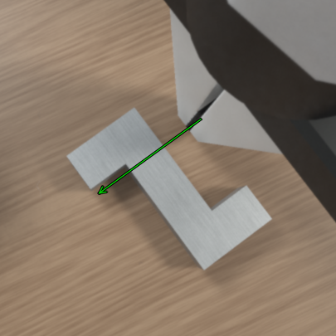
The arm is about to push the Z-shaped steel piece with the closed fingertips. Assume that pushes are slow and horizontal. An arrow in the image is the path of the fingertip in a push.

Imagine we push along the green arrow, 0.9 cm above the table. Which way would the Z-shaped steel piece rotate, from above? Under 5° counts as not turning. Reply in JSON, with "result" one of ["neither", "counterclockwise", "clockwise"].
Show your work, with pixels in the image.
The push goes from (200, 119) to (99, 193).
In the image, it goes mostly left.
The center of mass is at (166, 188).
The push's line passes above the center of mass.
Pushing left, above the center of mass, turns it counterclockwise.
Answer: {"result": "counterclockwise"}
